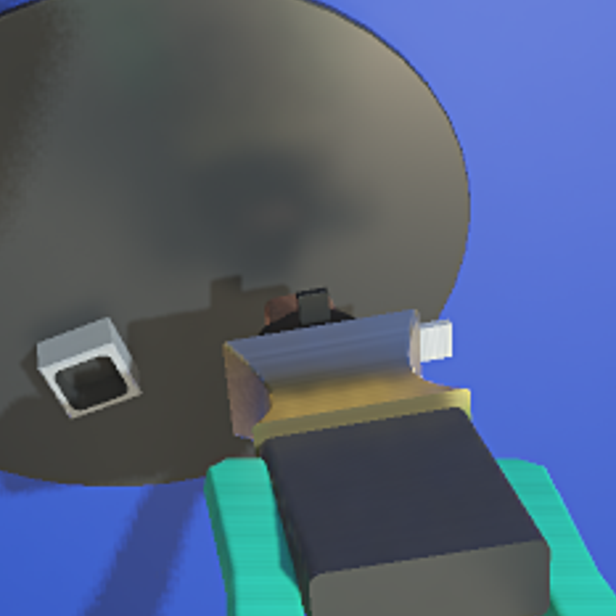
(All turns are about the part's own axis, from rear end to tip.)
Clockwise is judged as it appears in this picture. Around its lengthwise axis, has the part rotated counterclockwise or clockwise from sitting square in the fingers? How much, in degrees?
counterclockwise, 11.8 deg
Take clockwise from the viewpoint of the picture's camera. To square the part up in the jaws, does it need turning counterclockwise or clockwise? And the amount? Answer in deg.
clockwise, 11.8 deg
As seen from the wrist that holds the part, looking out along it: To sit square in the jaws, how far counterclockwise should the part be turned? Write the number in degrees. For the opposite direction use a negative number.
-11.8
